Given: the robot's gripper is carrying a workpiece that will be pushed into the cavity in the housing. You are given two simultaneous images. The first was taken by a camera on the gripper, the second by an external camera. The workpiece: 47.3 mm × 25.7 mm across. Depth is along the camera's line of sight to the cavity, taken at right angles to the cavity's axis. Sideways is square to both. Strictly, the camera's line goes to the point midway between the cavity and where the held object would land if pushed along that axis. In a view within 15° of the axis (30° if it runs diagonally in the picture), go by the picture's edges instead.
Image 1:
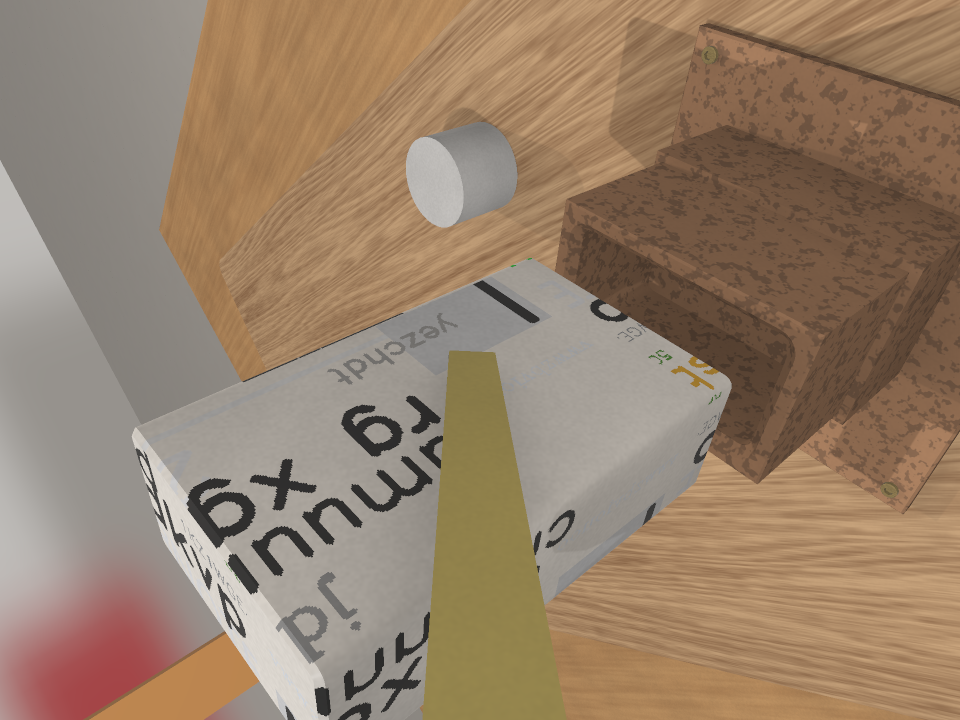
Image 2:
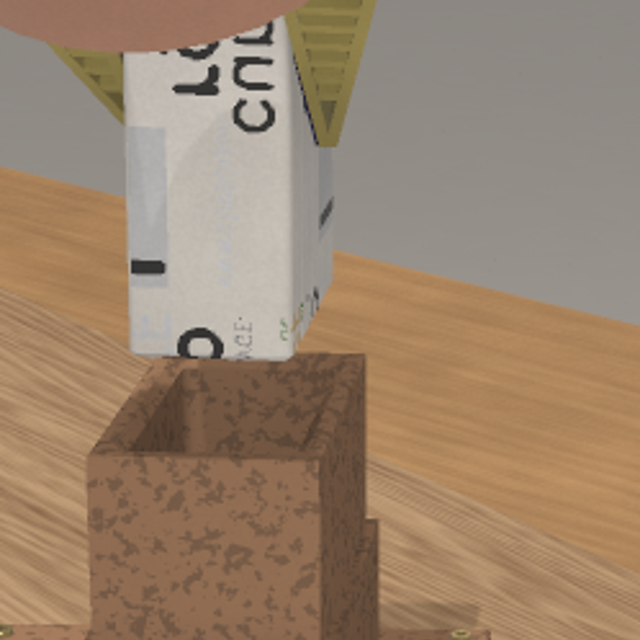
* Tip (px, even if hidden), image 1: [610, 365]
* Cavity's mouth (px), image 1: [657, 338]
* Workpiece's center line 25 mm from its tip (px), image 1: [516, 421]
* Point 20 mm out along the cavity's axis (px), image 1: [592, 377]
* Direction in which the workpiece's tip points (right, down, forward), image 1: [0.74, -0.38, 0.56]
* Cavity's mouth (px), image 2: [235, 401]
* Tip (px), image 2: [236, 317]
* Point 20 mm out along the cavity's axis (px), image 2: [233, 289]
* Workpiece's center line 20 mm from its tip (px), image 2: [235, 204]
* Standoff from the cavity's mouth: 15 mm
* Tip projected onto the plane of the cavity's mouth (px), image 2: [238, 401]
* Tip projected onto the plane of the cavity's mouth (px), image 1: [658, 336]
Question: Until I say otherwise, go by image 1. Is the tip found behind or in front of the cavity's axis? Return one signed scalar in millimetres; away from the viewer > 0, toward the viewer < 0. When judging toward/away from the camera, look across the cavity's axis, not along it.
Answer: 0
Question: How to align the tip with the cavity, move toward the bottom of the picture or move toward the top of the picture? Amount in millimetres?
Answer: 0 mm
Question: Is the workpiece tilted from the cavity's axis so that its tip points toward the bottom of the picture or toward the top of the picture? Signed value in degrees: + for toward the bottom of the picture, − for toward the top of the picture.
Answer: 0
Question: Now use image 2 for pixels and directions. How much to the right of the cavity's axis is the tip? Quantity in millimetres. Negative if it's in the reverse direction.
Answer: 0
